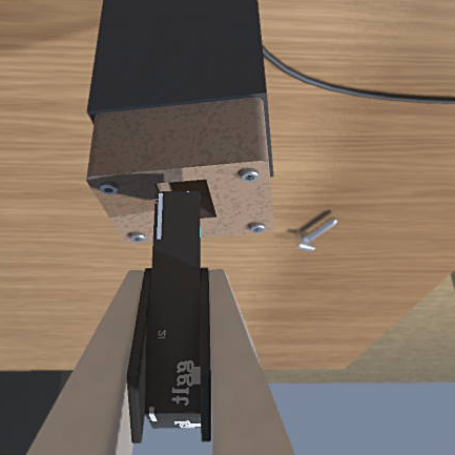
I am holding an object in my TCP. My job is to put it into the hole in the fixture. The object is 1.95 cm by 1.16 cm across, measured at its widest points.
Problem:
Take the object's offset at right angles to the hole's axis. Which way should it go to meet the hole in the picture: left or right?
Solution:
Right
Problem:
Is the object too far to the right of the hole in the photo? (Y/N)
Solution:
N
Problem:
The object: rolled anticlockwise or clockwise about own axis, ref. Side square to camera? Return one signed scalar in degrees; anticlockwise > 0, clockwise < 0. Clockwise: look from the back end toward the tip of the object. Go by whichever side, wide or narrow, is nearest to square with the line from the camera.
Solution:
3
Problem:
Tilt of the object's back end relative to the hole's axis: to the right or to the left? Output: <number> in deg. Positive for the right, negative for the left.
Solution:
0
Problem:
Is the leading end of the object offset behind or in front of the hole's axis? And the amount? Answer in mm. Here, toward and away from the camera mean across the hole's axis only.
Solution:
9 mm in front
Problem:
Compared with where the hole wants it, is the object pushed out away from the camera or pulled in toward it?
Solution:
Pulled in
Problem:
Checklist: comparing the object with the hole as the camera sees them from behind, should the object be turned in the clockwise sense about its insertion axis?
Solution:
No
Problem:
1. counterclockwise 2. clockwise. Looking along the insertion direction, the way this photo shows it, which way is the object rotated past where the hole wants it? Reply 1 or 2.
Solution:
2
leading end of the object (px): (179, 209)
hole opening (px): (187, 201)
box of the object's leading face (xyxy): [155, 190, 200, 225]
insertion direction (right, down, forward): [-0.02, -0.83, 0.56]
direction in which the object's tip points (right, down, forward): [-0.02, -0.83, 0.56]
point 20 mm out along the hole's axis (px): (186, 264)
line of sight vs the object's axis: 61 deg
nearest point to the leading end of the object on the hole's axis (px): (187, 223)
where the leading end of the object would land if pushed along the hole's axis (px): (179, 186)
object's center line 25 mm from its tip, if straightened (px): (177, 297)
